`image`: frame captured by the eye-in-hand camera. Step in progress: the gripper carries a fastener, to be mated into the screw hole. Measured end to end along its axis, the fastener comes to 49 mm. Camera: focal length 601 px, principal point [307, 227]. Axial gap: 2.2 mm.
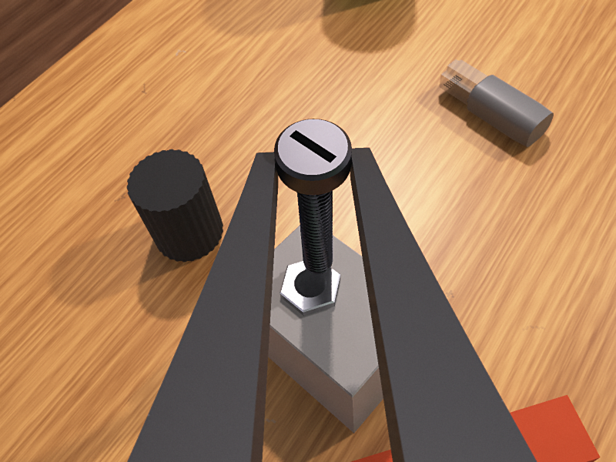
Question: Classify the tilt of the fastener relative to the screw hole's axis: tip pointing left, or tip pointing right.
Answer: left
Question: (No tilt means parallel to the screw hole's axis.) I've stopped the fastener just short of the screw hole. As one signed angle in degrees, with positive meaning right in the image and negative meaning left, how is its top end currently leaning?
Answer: 2°
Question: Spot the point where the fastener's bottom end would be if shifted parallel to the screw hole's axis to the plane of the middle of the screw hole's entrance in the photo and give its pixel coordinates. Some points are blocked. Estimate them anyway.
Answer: [318, 265]
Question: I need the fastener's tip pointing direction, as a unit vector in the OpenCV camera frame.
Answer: [0.04, 0.50, 0.86]
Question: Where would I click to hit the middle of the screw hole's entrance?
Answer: [310, 282]
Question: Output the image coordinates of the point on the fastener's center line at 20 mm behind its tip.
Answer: [316, 222]
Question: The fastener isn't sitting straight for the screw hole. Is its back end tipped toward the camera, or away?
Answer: Toward
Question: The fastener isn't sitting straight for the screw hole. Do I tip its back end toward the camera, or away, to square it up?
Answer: Away
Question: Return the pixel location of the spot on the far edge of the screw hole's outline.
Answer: [308, 268]
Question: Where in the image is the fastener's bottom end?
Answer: [318, 261]
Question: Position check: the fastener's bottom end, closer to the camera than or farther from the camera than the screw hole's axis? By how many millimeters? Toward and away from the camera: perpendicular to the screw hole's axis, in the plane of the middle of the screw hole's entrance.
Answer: 4.8 mm farther
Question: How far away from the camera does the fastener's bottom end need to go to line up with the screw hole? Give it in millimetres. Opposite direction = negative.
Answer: -4.8
